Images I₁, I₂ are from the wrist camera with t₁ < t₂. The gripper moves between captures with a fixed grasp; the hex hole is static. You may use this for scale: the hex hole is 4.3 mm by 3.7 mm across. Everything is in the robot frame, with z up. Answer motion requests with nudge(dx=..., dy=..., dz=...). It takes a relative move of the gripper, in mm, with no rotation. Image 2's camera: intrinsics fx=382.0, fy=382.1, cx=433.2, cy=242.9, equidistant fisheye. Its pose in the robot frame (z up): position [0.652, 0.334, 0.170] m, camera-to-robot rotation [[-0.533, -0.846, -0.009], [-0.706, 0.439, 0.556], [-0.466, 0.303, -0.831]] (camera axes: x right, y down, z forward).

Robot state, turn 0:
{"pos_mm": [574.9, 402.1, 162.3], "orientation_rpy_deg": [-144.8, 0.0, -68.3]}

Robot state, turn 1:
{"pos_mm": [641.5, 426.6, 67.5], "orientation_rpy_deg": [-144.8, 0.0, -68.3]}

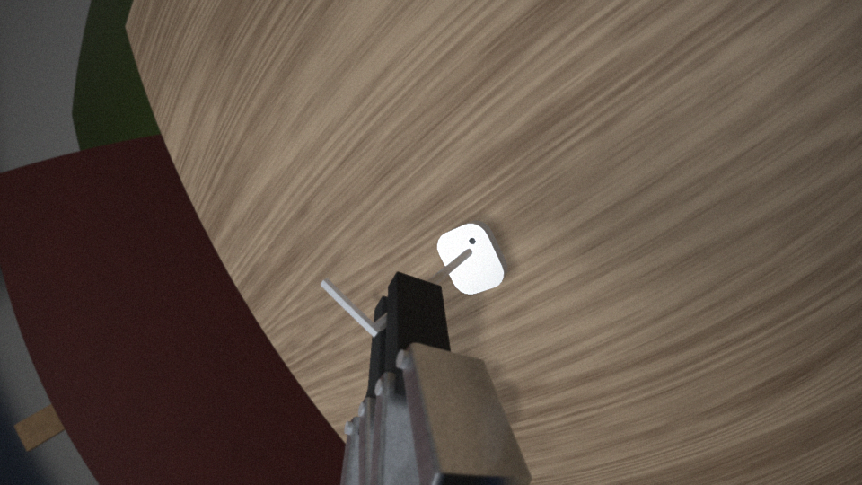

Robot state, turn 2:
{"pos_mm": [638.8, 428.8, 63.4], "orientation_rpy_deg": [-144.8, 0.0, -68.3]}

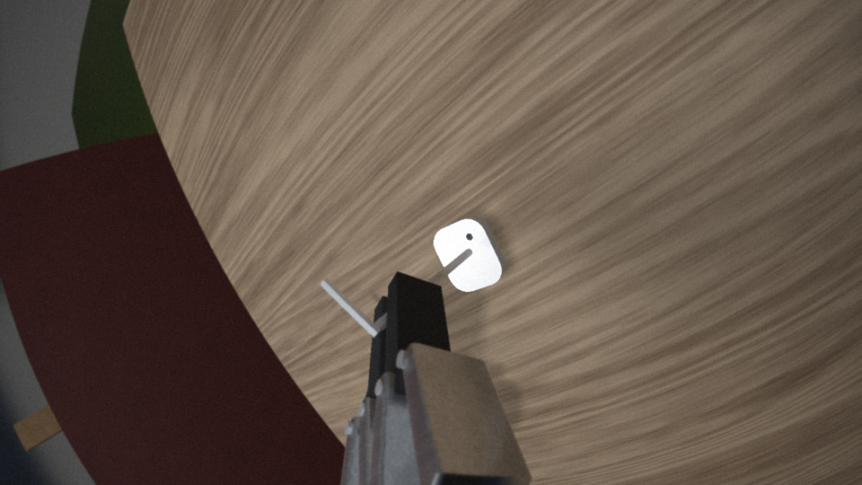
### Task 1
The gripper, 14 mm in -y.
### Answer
nudge(dx=0.0, dy=-14.0, dz=0.0)
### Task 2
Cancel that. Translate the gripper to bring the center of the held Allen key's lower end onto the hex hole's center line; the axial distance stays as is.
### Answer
nudge(dx=5.5, dy=0.7, dz=0.0)
